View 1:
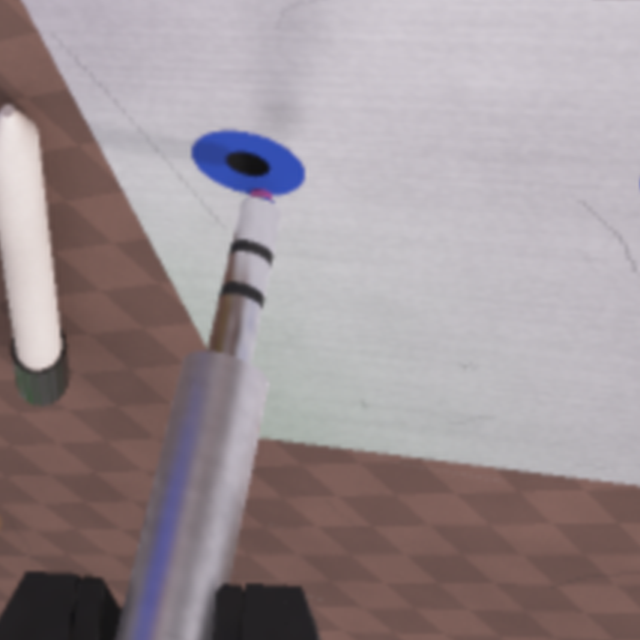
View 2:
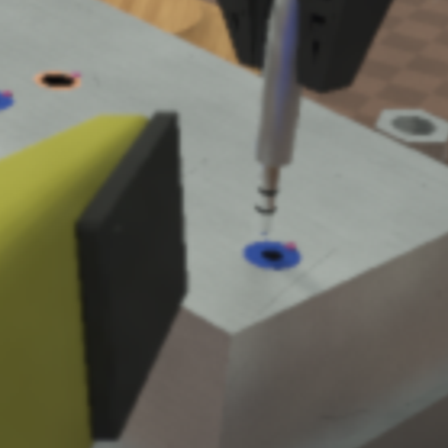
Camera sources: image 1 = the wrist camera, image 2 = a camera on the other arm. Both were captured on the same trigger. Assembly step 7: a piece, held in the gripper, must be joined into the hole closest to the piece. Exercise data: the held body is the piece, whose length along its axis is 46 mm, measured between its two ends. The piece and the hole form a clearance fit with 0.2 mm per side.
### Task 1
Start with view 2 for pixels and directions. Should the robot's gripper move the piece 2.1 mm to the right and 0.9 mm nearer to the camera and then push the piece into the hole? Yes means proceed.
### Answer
Yes. It's already straight, so go ahead.
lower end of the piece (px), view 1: [262, 203]
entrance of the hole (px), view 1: [247, 163]
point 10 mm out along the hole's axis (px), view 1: [224, 276]
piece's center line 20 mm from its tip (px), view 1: [207, 455]
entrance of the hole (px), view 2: [272, 255]
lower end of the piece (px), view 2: [262, 231]
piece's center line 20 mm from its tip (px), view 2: [277, 124]
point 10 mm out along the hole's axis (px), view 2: [278, 203]
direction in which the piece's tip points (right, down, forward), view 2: [-0.18, 0.87, 0.46]
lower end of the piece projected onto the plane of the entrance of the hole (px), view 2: [260, 251]
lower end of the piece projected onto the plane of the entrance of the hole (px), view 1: [270, 161]
